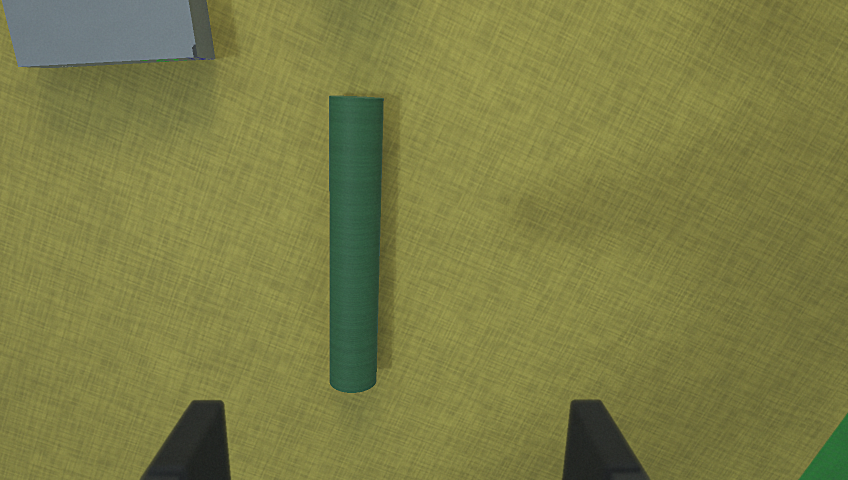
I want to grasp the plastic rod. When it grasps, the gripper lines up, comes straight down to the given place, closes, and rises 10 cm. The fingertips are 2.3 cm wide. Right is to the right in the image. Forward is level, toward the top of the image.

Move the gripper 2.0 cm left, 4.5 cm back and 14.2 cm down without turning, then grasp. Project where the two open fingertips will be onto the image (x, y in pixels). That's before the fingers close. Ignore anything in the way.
(289, 338) and (428, 339)

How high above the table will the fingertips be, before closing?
1.9 cm

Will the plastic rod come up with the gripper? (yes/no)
no

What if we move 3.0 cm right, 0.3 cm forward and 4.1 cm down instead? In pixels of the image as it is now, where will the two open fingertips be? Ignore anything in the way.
(393, 342) and (633, 343)

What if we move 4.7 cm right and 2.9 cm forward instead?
(479, 314) and (827, 316)

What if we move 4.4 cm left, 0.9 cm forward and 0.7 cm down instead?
(10, 401) and (340, 401)

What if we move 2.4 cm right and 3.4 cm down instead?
(366, 367) and (618, 368)
